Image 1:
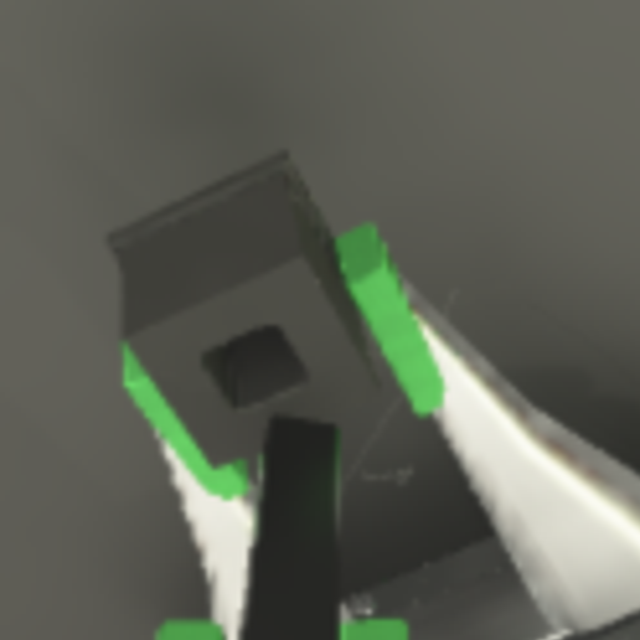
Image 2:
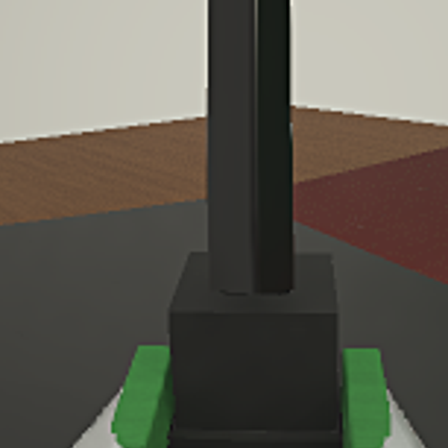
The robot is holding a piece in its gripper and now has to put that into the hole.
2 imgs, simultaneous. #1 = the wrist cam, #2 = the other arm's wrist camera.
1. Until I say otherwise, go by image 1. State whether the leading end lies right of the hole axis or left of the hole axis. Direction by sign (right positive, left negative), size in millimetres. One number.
3.7
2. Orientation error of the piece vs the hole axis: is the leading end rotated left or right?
right
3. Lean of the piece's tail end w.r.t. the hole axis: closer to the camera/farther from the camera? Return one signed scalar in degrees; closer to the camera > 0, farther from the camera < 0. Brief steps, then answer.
Leading end at [299, 452]
30 mm back along its center line: [292, 556]
If it were straight, that would be at [331, 613]
The difference has a component of 52.9 px closer to the camera
At about 5.87 px/mm, that's 52.9 / 5.87 = 9.0 mm
Its tail end leans asin(9.0 / 30) = 17° that way, so its leading end points farther from the camera
Answer: 17
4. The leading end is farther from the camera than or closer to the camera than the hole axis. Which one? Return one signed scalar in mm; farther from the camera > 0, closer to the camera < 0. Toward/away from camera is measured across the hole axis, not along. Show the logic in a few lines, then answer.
Image 1: leading end at [299, 452], hole at [256, 369]
Image 2: leading end at [251, 289], hole at [256, 280]
Let g be the gap along the axis, d the offset away from image 1's camera, and s the offset to the right in image 1
s ≈ 3.7 mm
In image 1 it looks 12.0 mm out along the axis: 0.6 g + 0.8 d - 0.01 s = 12.0
In image 2 it looks -1.4 mm out along the axis: 0.92 g - 0.36 d - 0.14 s = -1.4
Solving: g = 3.8 mm, d = 12.2 mm
Answer: 12.2
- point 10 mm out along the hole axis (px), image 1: [264, 416]
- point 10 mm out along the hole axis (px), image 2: [255, 223]
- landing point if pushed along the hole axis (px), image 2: [251, 312]
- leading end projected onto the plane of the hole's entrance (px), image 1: [296, 434]
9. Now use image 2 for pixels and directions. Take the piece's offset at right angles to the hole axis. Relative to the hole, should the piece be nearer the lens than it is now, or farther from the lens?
Farther
